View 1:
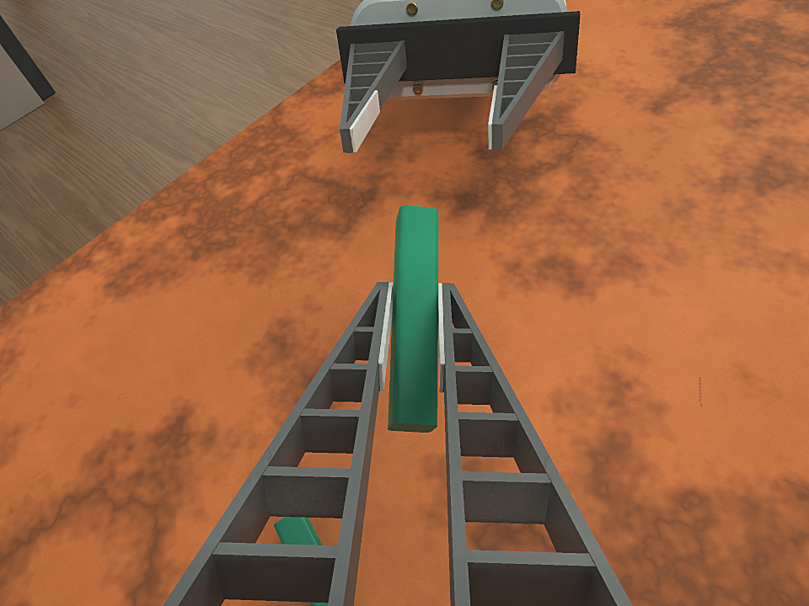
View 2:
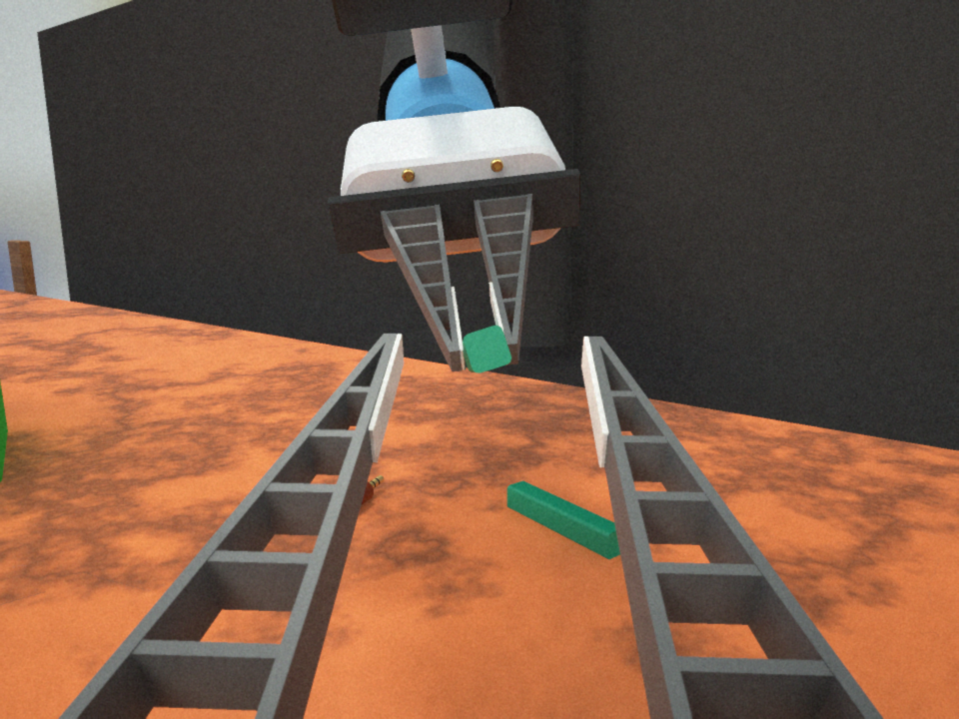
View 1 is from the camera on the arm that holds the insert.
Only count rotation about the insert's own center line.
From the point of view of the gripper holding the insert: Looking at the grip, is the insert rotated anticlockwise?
no
